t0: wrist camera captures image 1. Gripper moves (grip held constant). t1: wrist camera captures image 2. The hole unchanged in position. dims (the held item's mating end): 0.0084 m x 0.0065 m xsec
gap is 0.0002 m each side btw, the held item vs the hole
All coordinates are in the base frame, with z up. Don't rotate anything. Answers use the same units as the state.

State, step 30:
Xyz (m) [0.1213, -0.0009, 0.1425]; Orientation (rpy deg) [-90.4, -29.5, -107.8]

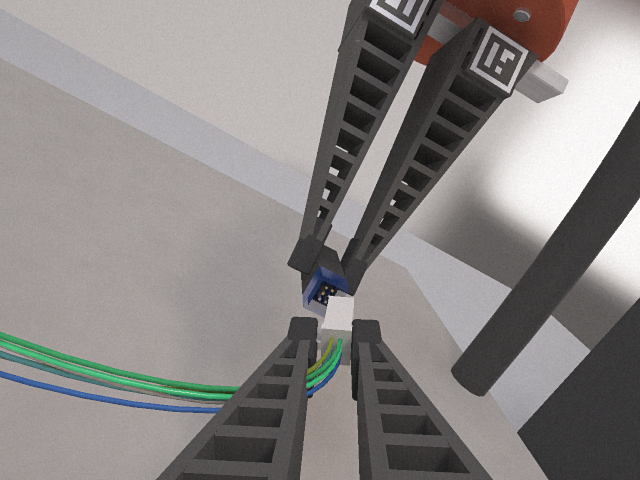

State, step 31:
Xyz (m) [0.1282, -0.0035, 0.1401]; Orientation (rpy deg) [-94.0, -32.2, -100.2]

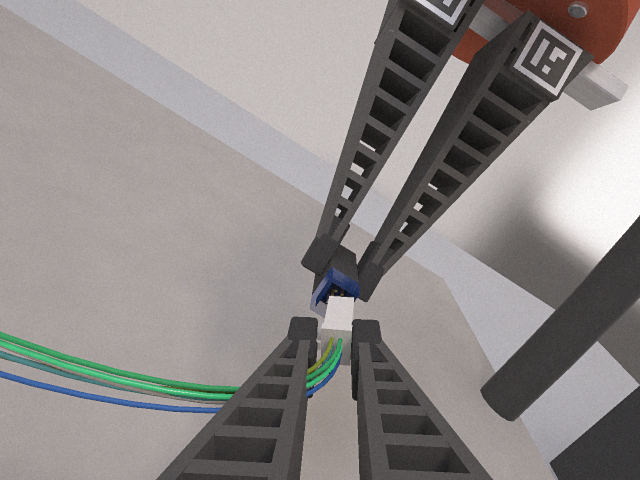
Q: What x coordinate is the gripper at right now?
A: 0.1282

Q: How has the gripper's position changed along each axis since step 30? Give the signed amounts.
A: [0.0069, -0.0026, -0.0024]
